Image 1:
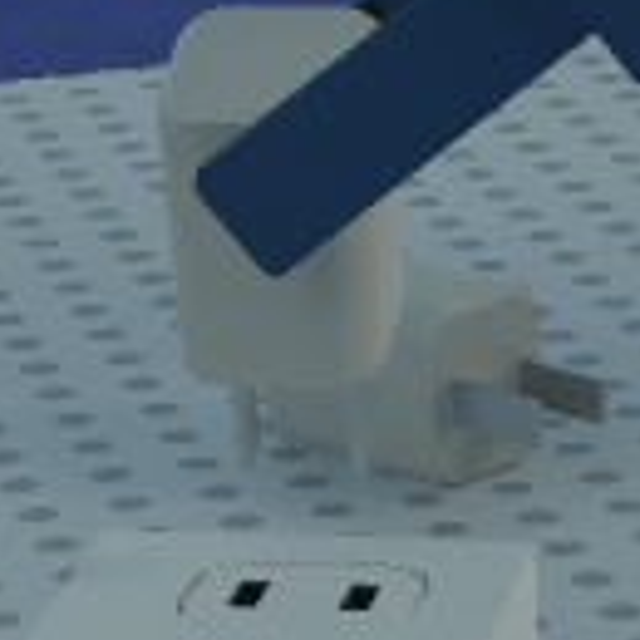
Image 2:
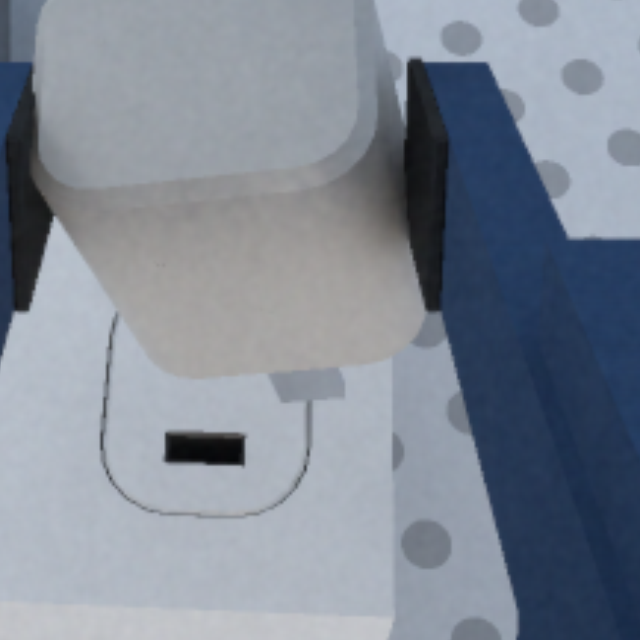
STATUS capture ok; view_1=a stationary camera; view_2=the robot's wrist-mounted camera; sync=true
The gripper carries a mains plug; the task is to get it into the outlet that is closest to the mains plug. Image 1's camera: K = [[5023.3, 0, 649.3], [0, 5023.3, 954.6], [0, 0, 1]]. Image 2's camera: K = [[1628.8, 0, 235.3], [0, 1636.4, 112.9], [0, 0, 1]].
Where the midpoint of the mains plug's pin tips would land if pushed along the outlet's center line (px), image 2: [307, 382]
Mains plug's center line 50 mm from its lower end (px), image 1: [270, 58]
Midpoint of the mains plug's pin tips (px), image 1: [306, 460]
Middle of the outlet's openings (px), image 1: [304, 595]
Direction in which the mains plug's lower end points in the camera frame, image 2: [0.21, 0.51, 0.83]
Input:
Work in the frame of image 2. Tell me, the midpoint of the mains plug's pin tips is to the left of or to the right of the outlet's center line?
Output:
Right
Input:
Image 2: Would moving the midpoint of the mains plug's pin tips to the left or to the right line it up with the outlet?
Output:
Left
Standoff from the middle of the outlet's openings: 12.3 mm
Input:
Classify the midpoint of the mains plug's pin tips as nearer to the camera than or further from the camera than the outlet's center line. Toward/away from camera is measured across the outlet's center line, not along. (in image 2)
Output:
Further
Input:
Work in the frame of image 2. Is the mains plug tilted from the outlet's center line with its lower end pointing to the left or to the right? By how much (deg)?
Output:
Right, 12°
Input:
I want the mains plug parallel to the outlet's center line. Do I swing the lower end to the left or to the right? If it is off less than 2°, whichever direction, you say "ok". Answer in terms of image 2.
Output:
Left
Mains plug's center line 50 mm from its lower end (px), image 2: [196, 60]
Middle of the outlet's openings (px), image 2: [208, 390]
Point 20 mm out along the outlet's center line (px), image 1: [295, 425]
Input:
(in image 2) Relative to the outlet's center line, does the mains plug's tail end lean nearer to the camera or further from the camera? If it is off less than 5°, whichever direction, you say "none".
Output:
none
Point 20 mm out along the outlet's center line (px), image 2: [205, 308]
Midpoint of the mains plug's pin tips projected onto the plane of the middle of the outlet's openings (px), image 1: [312, 563]
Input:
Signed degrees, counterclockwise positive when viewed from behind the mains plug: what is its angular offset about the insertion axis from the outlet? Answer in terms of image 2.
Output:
+2
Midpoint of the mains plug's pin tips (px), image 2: [312, 334]
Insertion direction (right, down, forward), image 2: [0.00, 0.53, 0.85]
